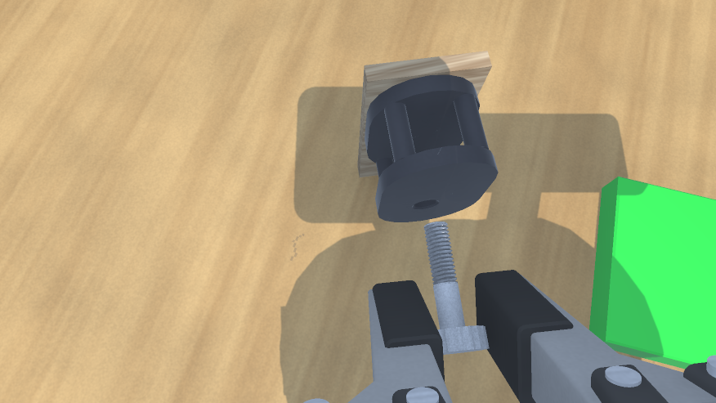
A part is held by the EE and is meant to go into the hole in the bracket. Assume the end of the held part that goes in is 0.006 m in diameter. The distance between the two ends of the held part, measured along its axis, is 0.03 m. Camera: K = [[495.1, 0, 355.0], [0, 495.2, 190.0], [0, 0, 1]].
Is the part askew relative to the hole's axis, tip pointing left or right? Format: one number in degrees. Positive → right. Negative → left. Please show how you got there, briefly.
Tip at [435, 224]
30 mm back along its center line: [456, 352]
If it were straight, that would be at [462, 351]
The difference has a component of 6.3 px left
At about 4.49 px/mm, that's 6.3 / 4.49 = 1.4 mm
Its back end leans asin(1.4 / 30) = 3° that way, so its tip points right
Answer: +3
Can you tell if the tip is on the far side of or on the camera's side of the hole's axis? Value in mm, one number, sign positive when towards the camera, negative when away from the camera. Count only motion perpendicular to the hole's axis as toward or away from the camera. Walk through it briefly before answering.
Tip at [435, 224], hole at [425, 204]
Gap along the axis ≈ 6.8 mm
Pushed straight in, it lands at [429, 198]
Its miss has a component of 4.9 px towards the camera
Scale that way ≈ 1.13 px/mm
Offset = 4.9 / 1.13 = 4.3 mm
Answer: +4.3
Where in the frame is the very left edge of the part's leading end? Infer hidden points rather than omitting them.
[423, 226]
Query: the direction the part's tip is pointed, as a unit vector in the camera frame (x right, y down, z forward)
[-0.10, -0.93, 0.36]
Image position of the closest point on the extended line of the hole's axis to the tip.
[430, 229]
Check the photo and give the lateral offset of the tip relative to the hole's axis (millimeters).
4.5 mm
